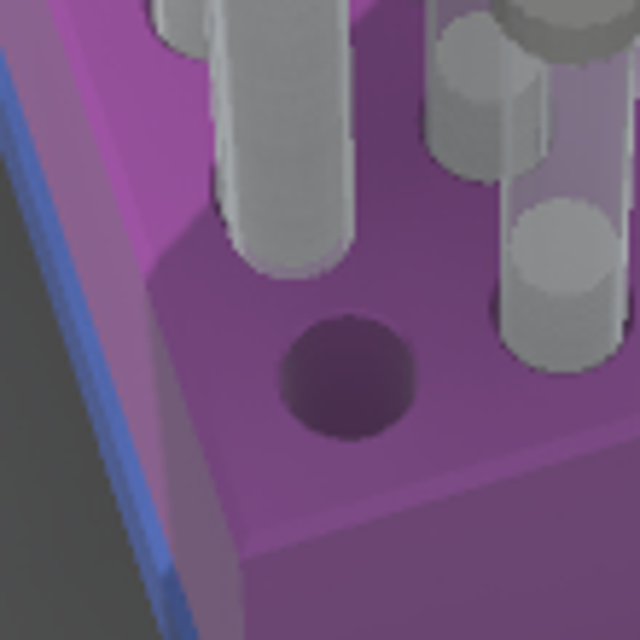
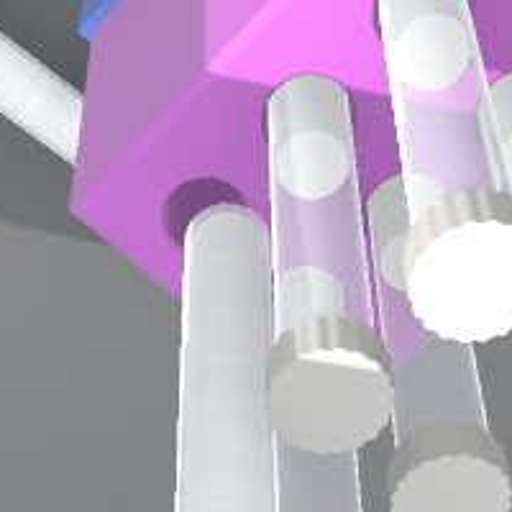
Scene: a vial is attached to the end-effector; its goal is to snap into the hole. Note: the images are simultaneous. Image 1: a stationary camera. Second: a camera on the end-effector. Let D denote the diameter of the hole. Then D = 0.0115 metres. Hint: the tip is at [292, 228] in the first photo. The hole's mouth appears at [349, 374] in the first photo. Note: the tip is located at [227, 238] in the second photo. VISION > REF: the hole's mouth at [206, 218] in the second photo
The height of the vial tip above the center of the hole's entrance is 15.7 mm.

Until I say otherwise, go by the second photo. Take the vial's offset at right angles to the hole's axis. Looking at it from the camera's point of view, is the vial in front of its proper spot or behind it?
front
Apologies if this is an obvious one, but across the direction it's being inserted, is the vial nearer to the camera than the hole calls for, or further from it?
nearer
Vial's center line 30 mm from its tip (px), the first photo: [283, 47]
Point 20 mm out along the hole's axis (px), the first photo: [345, 263]
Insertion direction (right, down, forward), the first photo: [0.04, 0.61, 0.80]
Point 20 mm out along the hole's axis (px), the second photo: [205, 303]
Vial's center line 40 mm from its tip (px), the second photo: [227, 440]
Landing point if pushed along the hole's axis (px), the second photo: [227, 173]
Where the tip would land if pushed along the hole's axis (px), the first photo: [296, 315]
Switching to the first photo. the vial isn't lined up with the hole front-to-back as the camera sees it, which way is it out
back, away from the camera
